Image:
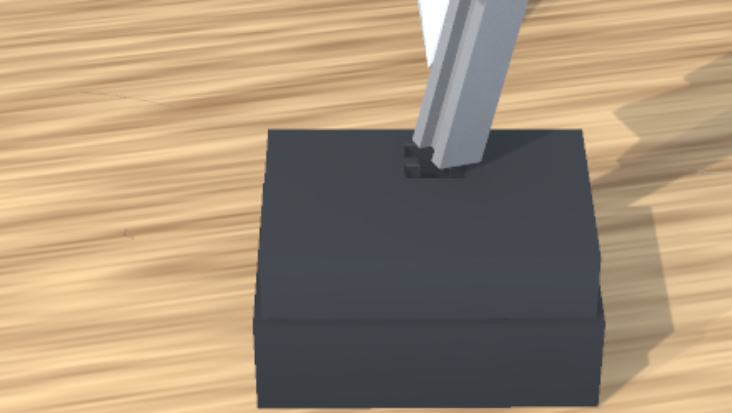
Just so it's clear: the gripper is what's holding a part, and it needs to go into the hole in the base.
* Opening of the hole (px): (435,160)
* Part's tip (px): (445,153)
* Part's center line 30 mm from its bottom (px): (480,30)
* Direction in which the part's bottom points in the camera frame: [-0.24, 0.76, 0.61]
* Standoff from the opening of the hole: 2 mm
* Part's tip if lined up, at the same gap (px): (435,151)
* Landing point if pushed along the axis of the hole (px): (445,163)

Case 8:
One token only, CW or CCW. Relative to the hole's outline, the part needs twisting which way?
CW

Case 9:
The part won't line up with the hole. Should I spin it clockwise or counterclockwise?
Spin it 32° clockwise.

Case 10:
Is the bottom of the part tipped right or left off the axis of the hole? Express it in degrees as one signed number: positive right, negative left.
-12

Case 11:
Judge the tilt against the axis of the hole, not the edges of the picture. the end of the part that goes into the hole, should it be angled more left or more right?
right

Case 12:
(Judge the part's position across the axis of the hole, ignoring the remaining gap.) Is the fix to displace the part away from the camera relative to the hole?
Yes

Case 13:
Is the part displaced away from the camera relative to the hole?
No

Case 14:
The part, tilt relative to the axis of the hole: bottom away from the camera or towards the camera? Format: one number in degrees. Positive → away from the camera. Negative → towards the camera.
-1

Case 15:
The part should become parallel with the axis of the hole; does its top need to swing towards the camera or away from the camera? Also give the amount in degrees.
Towards, 1 deg
